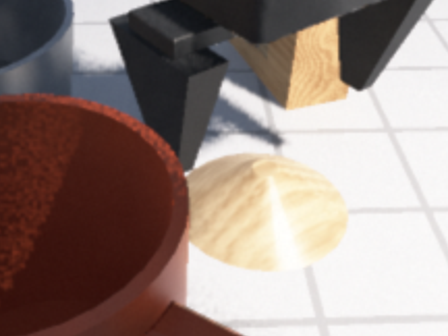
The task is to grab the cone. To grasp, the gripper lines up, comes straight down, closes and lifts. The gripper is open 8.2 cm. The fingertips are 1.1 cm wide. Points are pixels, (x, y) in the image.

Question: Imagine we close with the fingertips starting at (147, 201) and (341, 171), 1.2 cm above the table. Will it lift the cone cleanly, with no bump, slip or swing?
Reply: No
